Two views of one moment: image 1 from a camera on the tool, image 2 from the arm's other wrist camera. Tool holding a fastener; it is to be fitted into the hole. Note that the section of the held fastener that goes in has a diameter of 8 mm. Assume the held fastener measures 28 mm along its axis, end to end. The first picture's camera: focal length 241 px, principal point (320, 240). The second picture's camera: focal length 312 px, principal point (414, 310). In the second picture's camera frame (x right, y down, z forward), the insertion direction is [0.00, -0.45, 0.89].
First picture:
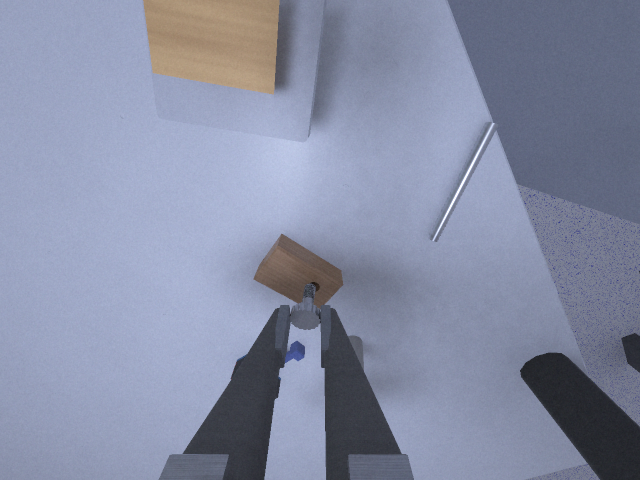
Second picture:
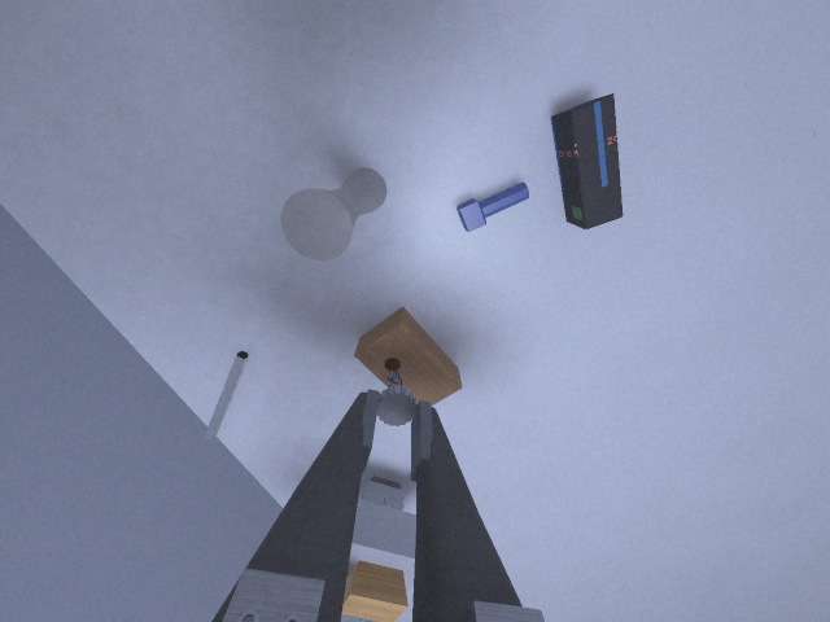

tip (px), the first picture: (310, 287)
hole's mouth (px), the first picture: (313, 287)
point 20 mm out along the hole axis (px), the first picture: (312, 306)
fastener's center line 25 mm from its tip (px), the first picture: (305, 316)
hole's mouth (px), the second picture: (392, 364)
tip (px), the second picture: (394, 376)
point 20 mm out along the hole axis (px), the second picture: (389, 388)
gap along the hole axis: 5 mm
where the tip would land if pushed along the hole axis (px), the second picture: (394, 370)
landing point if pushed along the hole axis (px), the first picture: (310, 282)
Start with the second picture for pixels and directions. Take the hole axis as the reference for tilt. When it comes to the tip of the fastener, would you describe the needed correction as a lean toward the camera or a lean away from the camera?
Toward
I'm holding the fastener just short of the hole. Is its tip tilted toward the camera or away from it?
Away from the camera.
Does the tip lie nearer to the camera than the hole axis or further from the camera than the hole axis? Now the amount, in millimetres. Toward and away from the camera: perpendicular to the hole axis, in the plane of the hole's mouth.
further, 4 mm
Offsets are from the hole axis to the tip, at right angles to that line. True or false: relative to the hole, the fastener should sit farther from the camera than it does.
False
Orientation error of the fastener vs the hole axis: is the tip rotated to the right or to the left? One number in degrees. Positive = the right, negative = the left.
-6
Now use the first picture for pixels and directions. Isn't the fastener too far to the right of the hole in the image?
No
